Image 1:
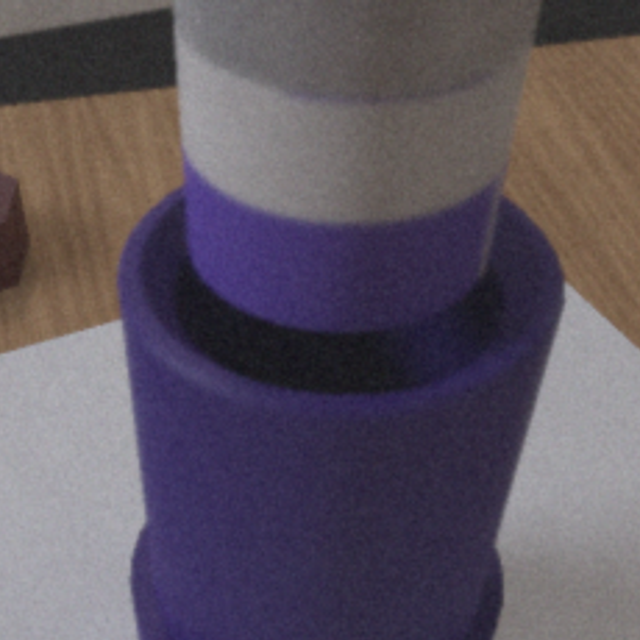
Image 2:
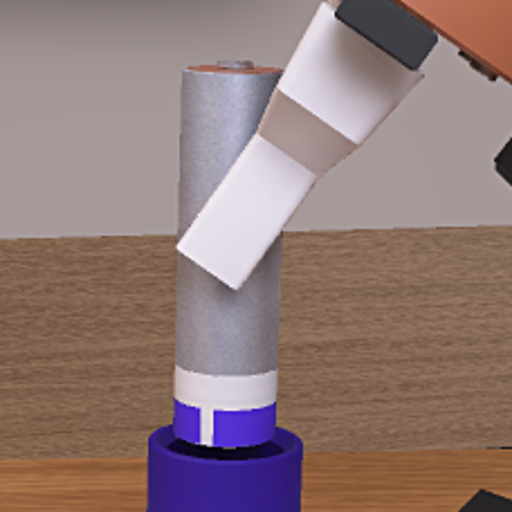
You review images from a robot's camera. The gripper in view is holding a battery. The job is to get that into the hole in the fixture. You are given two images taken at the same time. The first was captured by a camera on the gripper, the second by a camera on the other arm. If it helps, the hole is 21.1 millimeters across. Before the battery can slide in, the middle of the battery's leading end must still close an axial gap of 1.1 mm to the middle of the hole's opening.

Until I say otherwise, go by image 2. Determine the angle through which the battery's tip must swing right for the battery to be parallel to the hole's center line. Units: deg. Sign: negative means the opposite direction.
0
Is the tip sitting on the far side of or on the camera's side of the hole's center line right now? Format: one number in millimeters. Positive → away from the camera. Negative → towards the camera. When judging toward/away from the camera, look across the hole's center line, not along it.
-0.2
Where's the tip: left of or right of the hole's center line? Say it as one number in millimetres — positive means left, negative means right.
0.3
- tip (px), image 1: (337, 243)
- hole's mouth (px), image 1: (340, 262)
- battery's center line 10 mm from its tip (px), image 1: (349, 71)
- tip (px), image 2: (224, 433)
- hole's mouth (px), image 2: (225, 439)
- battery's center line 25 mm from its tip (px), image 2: (228, 297)
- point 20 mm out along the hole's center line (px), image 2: (228, 330)
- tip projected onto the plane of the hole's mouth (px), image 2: (224, 439)
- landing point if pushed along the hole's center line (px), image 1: (336, 259)
